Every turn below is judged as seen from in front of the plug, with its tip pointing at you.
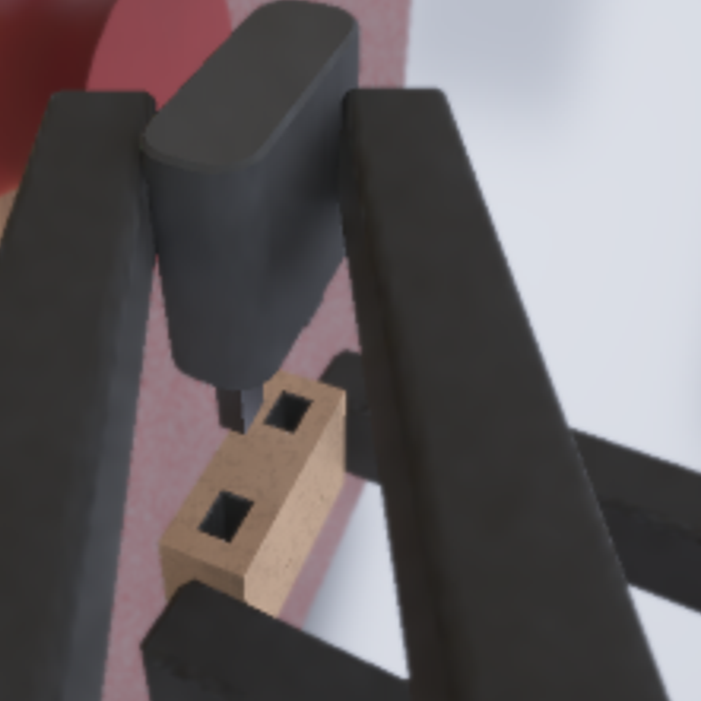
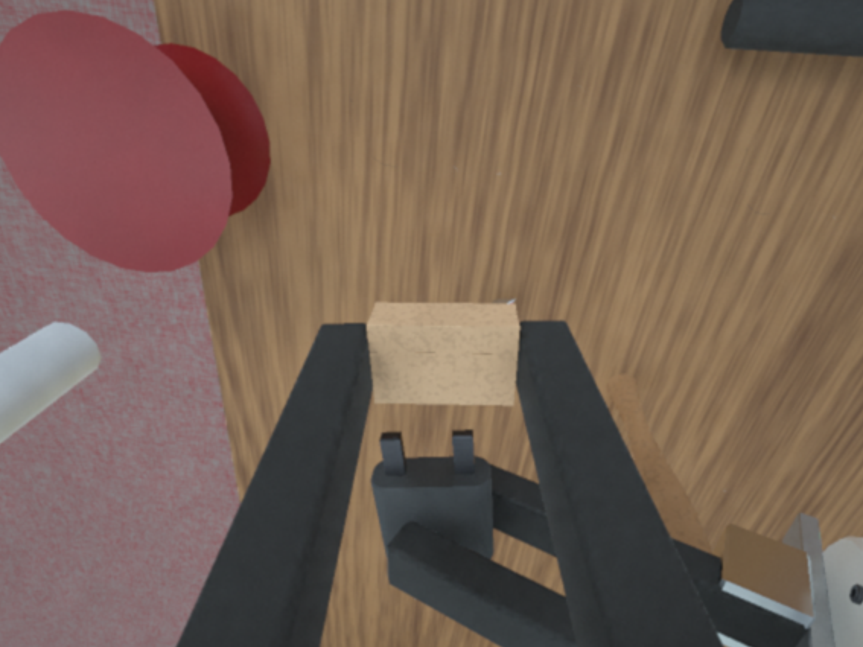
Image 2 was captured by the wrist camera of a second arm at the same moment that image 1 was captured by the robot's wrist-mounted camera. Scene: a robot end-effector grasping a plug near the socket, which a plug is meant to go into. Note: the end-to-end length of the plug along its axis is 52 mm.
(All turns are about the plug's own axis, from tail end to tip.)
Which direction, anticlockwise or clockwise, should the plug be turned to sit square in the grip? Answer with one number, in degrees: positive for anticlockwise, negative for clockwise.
-26
